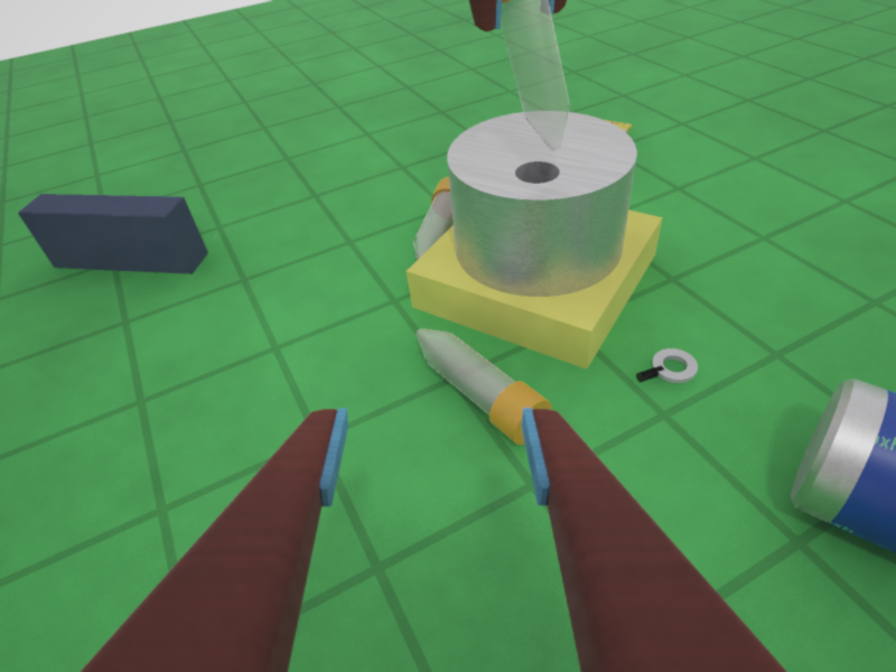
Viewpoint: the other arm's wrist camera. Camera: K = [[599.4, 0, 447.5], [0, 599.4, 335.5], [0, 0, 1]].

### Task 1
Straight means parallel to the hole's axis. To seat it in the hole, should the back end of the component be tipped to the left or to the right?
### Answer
right

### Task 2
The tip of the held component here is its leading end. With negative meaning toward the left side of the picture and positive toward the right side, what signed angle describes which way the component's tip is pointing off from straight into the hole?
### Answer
+15°

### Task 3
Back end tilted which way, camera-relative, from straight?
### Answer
Away from the camera.

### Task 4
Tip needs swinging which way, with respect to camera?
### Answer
Away from the camera.

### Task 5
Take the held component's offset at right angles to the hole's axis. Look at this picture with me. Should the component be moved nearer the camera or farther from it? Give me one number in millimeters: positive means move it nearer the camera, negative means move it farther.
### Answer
-2 mm

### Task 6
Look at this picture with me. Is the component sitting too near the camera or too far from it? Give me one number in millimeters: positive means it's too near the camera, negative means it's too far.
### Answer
+2 mm

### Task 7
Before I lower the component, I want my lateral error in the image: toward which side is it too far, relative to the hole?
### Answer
The right.
